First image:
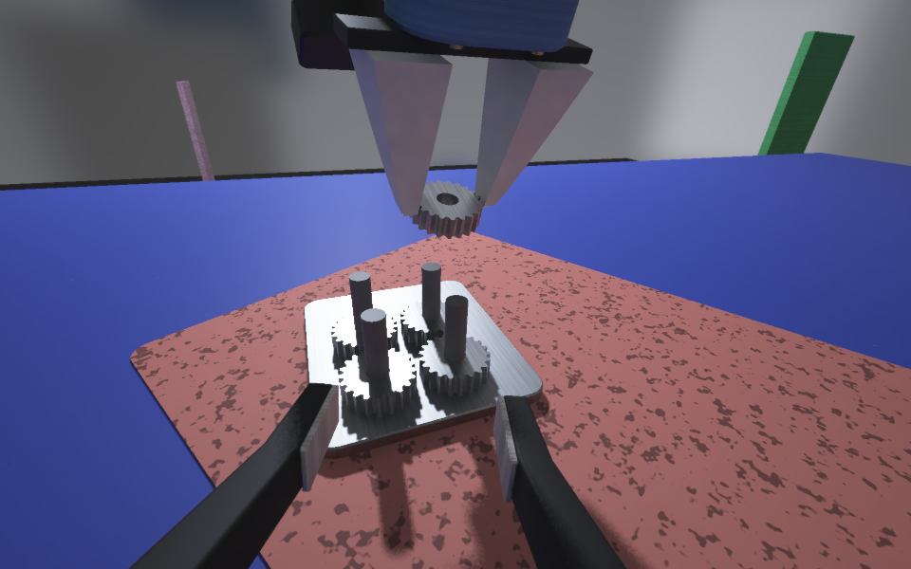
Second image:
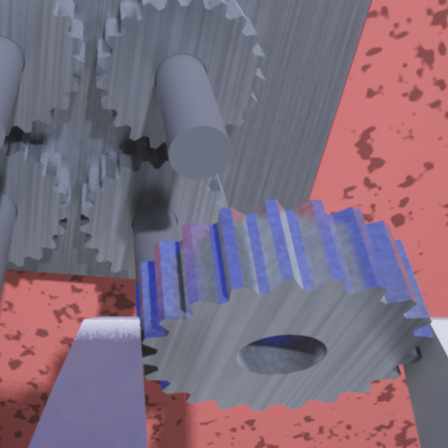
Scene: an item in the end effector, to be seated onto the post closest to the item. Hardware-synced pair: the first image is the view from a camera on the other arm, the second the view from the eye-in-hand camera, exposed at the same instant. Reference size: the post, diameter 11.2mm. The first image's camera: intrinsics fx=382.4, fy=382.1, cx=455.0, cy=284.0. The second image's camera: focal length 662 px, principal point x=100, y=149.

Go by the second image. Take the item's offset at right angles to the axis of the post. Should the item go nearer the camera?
Yes

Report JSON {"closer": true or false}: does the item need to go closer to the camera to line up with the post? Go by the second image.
{"closer": true}

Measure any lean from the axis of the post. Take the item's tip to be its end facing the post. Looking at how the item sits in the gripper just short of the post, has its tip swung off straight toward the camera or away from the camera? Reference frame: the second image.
Its tip has swung 16° toward the camera.

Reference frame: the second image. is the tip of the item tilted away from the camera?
no

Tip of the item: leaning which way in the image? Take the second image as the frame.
Right

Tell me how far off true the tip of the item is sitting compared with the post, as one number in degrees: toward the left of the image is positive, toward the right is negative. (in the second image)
-5°

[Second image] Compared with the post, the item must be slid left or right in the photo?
Left

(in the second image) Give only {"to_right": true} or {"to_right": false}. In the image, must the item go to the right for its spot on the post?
{"to_right": false}

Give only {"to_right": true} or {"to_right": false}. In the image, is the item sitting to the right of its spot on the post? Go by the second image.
{"to_right": true}
